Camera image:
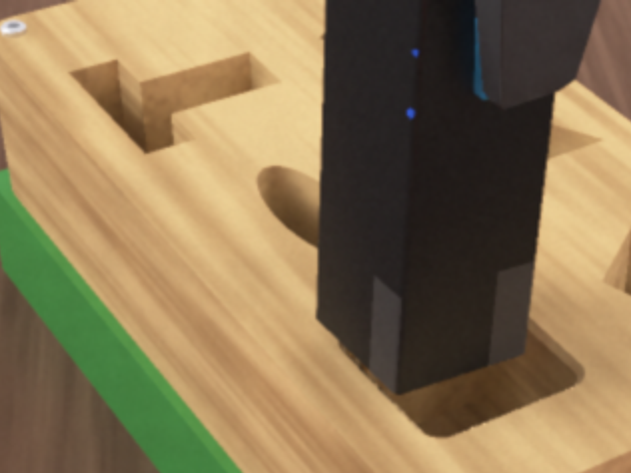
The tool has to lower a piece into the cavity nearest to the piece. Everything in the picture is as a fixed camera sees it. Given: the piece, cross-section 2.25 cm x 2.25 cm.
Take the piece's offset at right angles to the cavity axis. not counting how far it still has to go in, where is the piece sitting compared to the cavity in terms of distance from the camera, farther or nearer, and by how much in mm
farther, 1.0 mm
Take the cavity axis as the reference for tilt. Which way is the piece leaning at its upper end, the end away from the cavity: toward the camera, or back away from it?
Back away from it
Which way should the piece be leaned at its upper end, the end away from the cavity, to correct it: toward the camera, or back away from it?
Toward the camera
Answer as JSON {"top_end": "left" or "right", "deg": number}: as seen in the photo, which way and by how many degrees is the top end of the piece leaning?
{"top_end": "right", "deg": 3}
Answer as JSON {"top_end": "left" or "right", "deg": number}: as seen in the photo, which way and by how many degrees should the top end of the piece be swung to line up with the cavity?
{"top_end": "left", "deg": 3}
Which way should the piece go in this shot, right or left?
It should go right.
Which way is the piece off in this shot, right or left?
It's off to the left.
